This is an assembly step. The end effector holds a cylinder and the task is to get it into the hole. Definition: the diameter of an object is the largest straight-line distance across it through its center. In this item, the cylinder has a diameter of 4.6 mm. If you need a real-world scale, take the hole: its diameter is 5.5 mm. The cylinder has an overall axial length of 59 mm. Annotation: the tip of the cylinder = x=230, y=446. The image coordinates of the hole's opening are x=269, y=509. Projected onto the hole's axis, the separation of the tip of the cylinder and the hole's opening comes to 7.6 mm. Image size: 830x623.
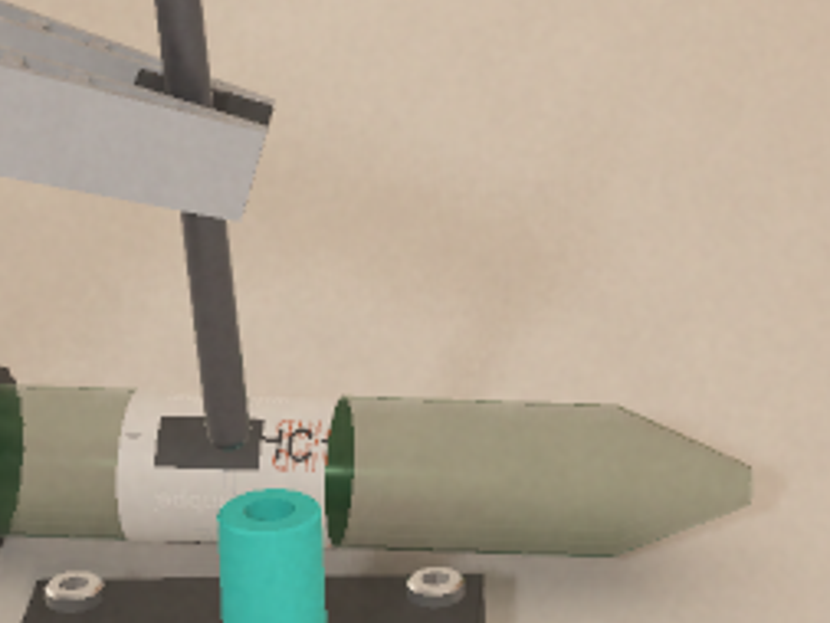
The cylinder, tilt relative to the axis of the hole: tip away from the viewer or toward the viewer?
away
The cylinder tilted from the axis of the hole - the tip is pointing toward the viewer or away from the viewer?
away
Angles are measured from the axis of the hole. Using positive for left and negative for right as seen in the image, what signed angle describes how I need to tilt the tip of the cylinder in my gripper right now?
3°
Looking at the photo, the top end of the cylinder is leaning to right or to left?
left
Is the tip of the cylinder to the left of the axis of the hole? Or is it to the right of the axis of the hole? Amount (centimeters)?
left, 0.4 cm
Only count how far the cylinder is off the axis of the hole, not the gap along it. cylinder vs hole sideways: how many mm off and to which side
4 mm, left
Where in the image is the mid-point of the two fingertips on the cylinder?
x=258, y=159
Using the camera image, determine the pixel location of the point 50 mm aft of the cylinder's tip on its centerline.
x=182, y=38
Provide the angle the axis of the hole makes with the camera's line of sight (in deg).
64°
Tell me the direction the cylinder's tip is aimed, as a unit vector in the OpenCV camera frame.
[0.02, 0.88, 0.48]
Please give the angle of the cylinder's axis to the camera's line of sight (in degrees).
54°
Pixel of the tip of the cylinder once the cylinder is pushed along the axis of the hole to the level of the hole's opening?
x=233, y=511
